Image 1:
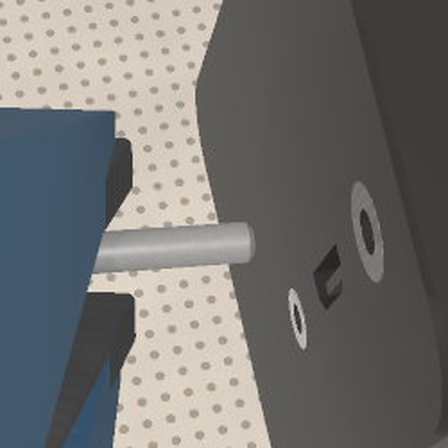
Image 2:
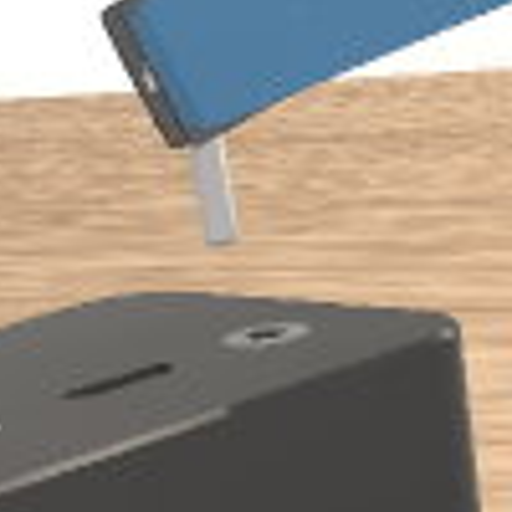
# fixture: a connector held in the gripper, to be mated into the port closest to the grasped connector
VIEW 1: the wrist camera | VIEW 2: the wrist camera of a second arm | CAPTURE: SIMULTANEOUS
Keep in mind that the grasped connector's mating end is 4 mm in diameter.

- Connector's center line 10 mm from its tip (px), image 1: (149, 249)
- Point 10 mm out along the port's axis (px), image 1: (267, 251)
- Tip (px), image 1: (251, 241)
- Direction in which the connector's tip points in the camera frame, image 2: [0.17, 0.97, 0.17]
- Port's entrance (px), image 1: (367, 232)
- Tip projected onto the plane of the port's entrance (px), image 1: (357, 221)
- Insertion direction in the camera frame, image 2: [0.14, 0.95, 0.29]
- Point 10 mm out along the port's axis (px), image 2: (254, 247)
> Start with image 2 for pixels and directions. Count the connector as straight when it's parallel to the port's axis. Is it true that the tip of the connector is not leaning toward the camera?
No
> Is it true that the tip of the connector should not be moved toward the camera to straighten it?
Yes
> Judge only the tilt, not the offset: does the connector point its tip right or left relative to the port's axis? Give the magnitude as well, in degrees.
Right, 2°
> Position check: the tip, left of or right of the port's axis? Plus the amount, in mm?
Left, 3.4 mm
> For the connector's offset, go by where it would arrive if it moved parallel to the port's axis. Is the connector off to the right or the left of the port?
It's off to the left.
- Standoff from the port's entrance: 10.7 mm
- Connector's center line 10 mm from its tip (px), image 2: (207, 155)
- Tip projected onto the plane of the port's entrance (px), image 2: (235, 339)
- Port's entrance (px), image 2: (265, 334)
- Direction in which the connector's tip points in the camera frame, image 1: [0.95, -0.06, 0.30]
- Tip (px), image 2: (222, 245)
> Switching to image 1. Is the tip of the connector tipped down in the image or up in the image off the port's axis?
Down
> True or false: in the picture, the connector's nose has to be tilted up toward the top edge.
True
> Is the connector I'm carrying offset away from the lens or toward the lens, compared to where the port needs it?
It's offset away from the lens.
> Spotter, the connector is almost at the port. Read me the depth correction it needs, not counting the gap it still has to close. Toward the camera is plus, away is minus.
+3.2 mm
